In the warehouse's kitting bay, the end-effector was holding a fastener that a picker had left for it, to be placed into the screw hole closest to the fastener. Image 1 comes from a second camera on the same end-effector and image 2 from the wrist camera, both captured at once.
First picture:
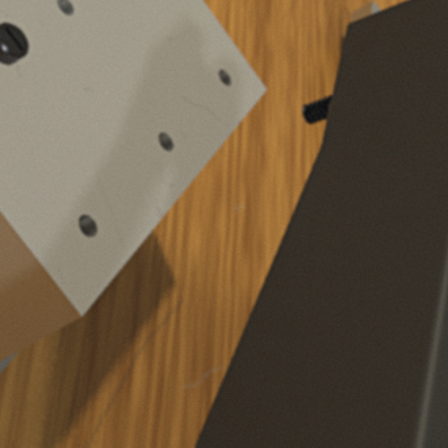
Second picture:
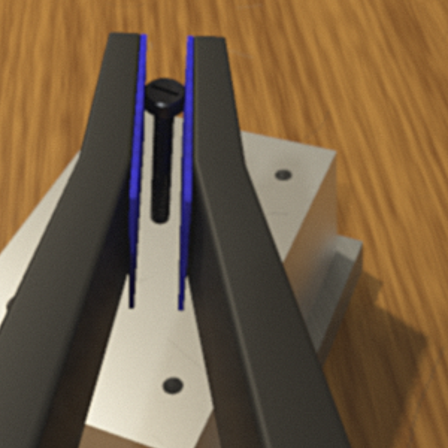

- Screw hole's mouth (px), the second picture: (172, 385)
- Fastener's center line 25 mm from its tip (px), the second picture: (164, 92)

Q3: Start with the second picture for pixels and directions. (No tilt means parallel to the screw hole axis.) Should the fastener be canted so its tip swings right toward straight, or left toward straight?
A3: Right
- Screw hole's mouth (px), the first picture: (88, 226)

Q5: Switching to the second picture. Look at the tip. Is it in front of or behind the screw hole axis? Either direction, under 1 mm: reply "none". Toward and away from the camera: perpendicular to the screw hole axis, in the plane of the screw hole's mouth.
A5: In front
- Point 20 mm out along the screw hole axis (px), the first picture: (189, 166)
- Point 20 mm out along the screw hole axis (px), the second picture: (162, 304)
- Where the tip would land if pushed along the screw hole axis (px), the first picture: (93, 239)

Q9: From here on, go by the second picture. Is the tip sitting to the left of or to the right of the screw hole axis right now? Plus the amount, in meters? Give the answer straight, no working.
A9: Right, 0.0013 m

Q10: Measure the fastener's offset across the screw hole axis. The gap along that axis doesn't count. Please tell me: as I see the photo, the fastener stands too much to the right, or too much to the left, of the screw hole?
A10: Too much to the right
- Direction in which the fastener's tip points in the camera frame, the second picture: [-0.02, 0.77, 0.64]

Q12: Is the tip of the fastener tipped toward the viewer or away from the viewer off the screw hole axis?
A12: Away

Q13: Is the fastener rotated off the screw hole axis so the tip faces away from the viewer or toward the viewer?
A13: Away
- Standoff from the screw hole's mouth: 0.0402 m
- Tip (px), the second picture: (159, 217)
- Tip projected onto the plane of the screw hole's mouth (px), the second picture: (181, 392)
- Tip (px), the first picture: (307, 114)
